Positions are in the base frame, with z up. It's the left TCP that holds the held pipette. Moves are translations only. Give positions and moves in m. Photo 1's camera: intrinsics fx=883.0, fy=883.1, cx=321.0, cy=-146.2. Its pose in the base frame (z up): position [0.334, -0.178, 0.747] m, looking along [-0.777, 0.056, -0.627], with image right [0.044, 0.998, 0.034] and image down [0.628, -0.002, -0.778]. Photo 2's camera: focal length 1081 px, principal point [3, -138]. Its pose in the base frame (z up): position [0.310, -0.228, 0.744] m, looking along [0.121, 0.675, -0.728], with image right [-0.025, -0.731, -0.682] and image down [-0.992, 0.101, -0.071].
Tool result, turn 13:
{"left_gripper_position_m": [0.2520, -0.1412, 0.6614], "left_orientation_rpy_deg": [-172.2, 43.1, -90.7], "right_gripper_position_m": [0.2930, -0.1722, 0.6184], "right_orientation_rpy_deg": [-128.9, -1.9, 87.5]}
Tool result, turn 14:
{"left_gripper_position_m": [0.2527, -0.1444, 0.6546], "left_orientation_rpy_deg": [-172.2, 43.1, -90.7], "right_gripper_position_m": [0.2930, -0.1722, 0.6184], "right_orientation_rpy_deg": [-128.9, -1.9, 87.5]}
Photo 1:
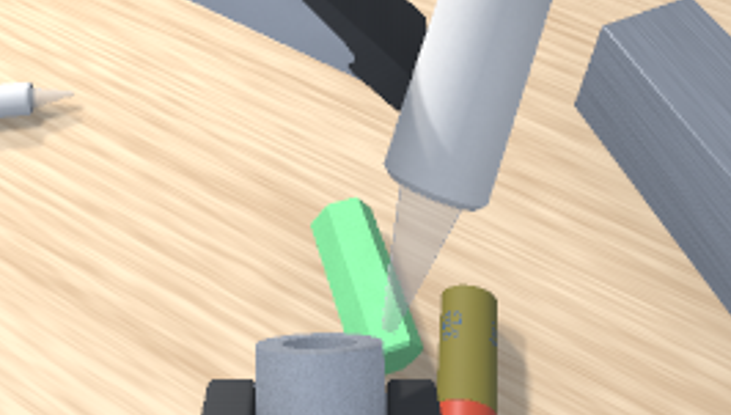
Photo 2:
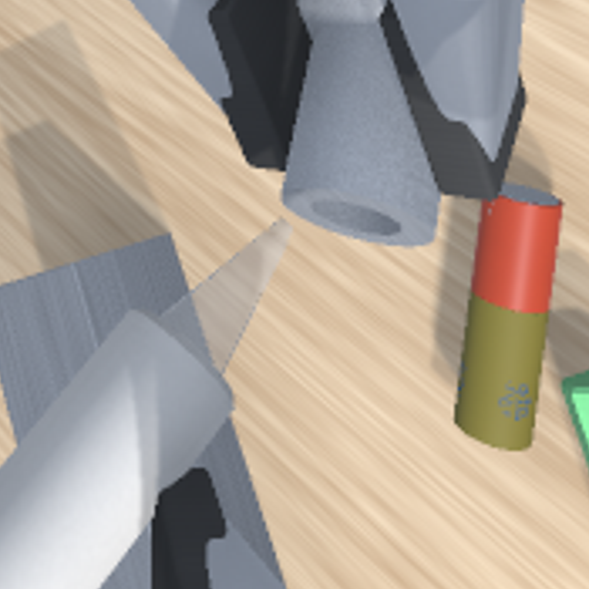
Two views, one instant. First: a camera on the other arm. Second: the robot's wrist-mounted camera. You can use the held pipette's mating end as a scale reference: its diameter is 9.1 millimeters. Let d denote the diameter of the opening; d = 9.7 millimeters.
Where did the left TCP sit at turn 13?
[0.2520, -0.1412, 0.6614]
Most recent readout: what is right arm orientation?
[-128.9, -1.9, 87.5]
